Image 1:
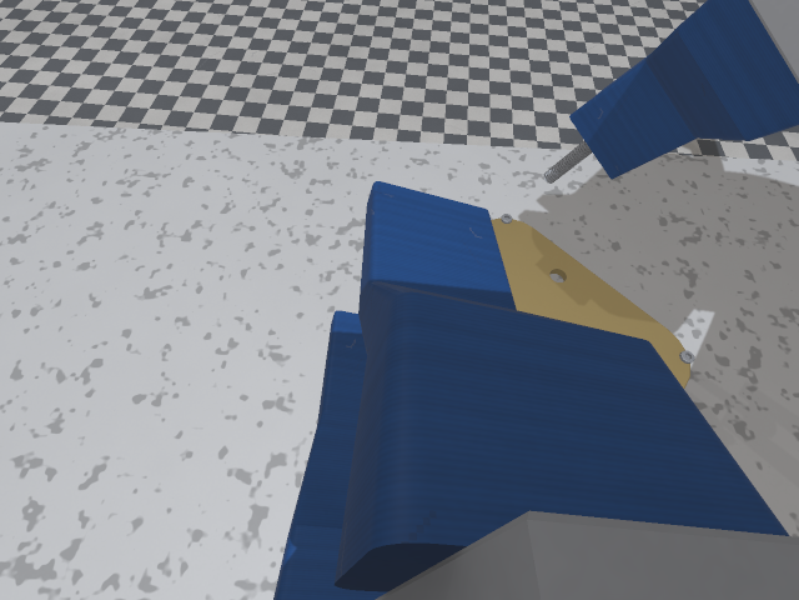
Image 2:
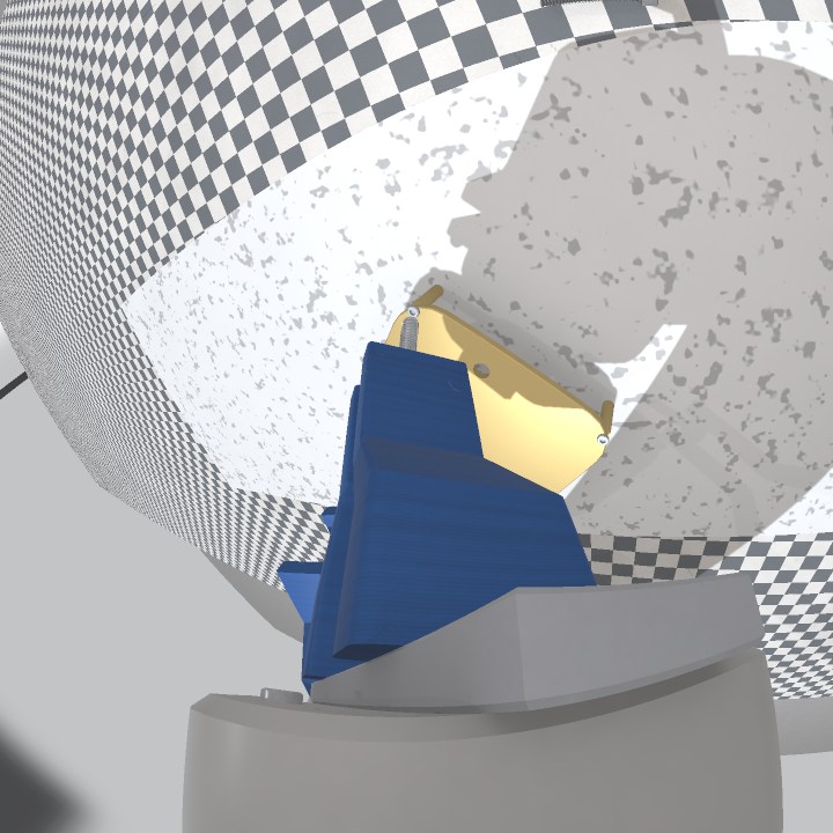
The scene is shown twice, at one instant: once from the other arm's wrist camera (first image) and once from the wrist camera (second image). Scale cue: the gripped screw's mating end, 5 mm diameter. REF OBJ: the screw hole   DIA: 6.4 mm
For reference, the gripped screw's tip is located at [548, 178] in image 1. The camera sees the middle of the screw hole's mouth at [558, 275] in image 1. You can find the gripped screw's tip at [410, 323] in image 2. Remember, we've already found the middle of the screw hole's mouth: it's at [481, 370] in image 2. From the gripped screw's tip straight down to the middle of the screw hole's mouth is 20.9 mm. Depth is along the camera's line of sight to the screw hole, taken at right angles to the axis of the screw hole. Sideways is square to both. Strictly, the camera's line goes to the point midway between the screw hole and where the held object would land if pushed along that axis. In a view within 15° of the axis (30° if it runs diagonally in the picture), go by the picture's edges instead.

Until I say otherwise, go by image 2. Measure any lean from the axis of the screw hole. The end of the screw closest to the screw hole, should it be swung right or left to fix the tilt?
It should be swung right.

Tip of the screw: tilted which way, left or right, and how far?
22° to the left

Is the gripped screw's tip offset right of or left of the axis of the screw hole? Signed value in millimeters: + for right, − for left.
-27.7

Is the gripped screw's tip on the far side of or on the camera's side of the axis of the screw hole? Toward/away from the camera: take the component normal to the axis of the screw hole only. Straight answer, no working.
camera's side

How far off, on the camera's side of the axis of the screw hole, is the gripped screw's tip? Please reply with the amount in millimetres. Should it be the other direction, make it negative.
12.5

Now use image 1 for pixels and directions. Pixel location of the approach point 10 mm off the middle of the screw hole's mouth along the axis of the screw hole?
[567, 260]

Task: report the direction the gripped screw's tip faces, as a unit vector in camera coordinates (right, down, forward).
[-0.35, 0.27, 0.90]

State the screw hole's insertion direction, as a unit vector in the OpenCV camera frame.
[-0.02, 0.51, 0.86]

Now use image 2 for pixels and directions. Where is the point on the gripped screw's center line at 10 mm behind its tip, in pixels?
[408, 341]

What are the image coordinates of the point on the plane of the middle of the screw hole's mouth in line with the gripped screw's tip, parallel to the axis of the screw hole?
[438, 297]

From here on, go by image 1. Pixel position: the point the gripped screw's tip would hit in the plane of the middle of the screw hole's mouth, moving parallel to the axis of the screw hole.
[532, 215]

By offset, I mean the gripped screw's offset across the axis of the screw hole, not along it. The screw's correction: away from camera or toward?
Toward the camera.

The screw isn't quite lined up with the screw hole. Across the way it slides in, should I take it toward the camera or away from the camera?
toward
